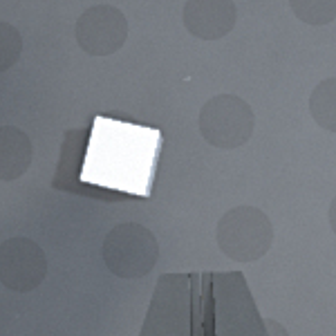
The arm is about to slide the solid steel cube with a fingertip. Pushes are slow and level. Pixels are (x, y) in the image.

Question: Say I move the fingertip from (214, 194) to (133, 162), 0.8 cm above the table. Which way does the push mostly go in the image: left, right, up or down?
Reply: left

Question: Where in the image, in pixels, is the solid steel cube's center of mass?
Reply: (123, 158)

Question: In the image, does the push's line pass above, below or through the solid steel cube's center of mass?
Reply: Through it

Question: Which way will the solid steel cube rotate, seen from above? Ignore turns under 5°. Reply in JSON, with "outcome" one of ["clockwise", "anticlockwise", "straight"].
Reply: {"outcome": "straight"}
